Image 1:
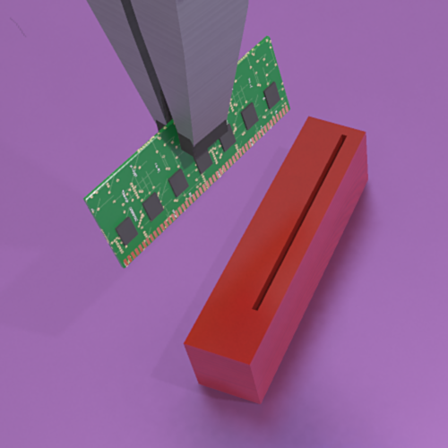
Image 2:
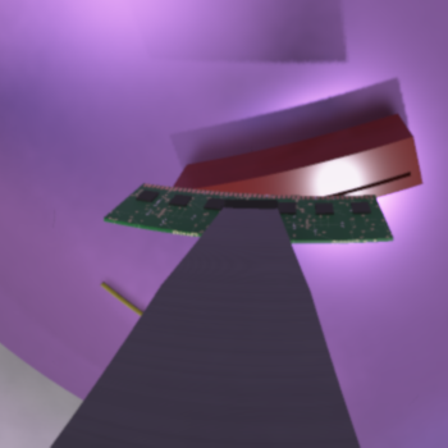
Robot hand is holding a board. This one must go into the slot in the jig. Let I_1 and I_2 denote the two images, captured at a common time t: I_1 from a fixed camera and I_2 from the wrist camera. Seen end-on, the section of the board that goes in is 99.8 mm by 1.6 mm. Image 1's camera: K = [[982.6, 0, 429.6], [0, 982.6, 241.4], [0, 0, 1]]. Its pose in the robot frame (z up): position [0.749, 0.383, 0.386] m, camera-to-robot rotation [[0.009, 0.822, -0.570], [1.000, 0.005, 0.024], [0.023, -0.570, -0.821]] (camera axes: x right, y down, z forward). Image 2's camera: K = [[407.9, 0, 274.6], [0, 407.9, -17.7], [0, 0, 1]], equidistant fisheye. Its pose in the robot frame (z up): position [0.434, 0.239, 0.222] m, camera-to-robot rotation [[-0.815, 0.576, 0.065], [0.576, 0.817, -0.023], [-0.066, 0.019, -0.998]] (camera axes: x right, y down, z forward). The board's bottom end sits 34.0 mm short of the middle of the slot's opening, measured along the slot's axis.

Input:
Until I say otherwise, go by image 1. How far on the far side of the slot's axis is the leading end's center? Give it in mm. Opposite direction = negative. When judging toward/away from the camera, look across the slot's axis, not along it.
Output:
-0.2
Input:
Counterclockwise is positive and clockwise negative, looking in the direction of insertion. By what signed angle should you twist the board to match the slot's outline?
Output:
+16.0°
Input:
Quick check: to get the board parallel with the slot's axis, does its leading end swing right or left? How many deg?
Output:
left, 5.8°
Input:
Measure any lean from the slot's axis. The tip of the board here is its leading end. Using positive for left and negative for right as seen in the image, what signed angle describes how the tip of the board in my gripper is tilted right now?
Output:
-5.8°
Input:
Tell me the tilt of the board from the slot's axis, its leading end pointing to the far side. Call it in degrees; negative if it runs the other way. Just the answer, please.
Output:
-5.9
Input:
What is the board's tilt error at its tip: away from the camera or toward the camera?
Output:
The tip is off by 5.9° toward the camera.
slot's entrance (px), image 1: (302, 216)
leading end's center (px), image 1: (211, 183)
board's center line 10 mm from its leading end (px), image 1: (204, 167)
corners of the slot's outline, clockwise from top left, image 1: (340, 136), (345, 138), (259, 307), (253, 305)
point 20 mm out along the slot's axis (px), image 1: (298, 188)
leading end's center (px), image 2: (255, 195)
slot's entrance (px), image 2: (315, 199)
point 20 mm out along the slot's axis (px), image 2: (316, 221)
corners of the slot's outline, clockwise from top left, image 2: (224, 215), (407, 172), (408, 176), (226, 219)
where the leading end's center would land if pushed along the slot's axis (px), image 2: (263, 161)
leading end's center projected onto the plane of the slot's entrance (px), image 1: (223, 232)
